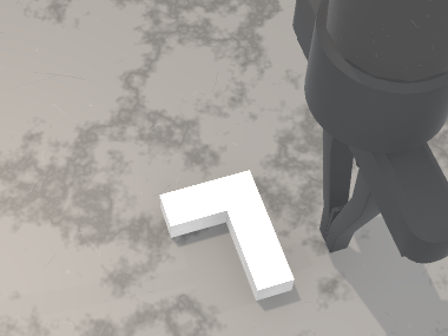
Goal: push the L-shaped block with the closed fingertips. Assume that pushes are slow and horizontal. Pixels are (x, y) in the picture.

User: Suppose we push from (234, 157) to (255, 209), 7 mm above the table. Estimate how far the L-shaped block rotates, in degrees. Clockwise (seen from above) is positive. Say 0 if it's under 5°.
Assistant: 24
